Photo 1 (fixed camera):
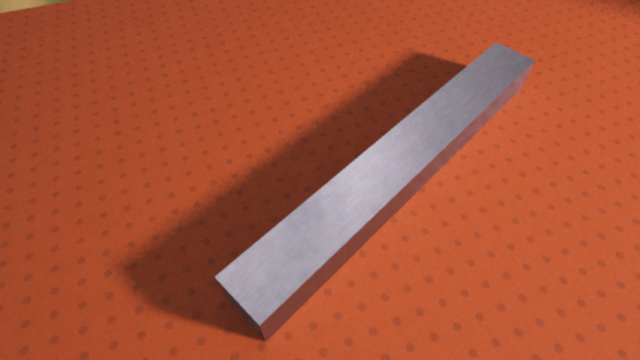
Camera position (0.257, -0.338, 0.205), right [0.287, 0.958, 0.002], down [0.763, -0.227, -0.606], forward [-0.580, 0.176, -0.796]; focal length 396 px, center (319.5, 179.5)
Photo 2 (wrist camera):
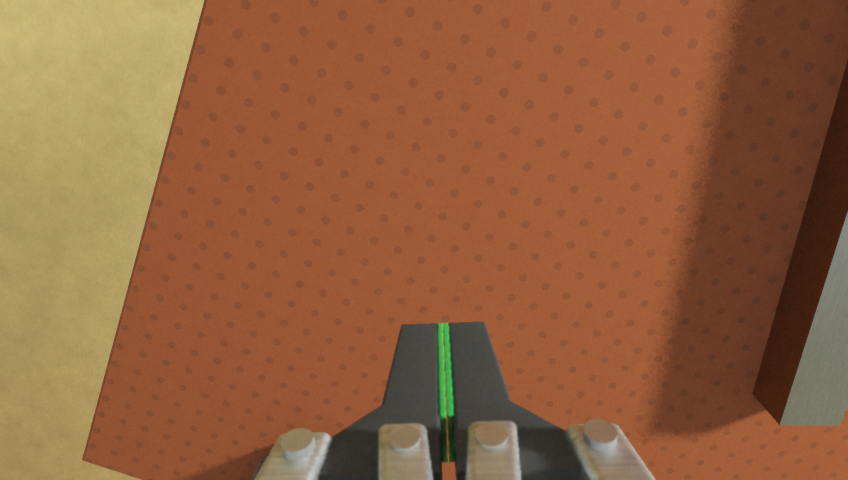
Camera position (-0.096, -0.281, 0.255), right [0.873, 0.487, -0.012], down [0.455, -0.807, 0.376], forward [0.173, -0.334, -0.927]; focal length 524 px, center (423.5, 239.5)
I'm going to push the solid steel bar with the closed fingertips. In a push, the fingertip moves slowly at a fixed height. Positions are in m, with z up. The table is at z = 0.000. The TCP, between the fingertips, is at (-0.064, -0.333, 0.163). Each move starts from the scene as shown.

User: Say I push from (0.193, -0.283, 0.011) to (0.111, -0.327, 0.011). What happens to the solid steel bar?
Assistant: It slides, and turns clockwise by about 30° (seen from above).

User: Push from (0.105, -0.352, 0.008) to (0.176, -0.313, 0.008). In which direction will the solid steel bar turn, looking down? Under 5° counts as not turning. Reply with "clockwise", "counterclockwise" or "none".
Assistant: counterclockwise
